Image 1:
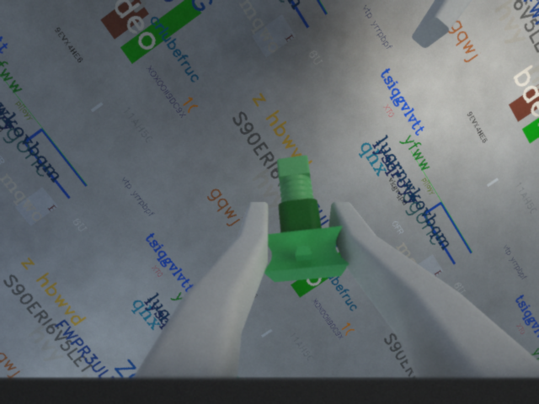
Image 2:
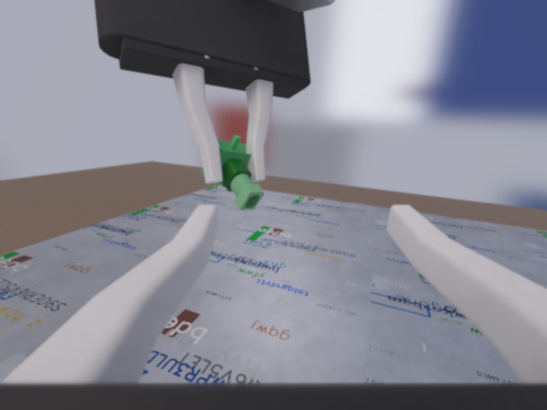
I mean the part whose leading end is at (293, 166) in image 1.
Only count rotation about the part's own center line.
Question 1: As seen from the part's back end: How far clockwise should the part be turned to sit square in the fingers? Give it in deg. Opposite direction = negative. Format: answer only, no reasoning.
+9

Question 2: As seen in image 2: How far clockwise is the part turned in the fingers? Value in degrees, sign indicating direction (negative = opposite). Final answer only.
+9

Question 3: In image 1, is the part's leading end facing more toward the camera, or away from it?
away

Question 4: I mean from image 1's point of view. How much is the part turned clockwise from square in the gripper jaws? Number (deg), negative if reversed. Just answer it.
-9

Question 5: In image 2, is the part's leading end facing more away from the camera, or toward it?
toward

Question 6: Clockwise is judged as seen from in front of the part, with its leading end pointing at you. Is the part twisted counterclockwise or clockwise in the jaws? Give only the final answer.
clockwise
